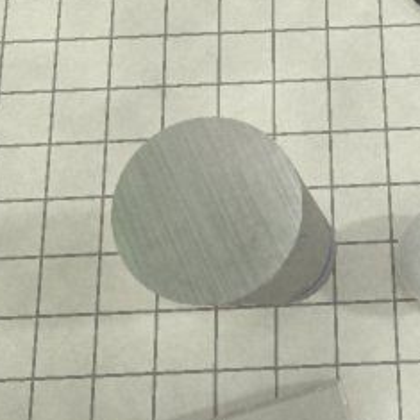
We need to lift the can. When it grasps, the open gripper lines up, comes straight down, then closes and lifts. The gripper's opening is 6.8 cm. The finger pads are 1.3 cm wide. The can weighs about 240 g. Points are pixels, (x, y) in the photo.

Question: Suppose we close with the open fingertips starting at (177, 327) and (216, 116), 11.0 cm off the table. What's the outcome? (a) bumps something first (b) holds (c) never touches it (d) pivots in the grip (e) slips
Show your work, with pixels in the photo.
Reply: Way in: clear.
The fingers overlap it by 2.4 cm from their tips.
Width at the pads: 5.1 cm
Once gripped, the pads press on it about 10° from head-on.
Weight: about 240 g
Center of mass: (257, 235), 1.0 cm horizontally from the middle of where it's gripped
The pads can hold that.
Answer: b
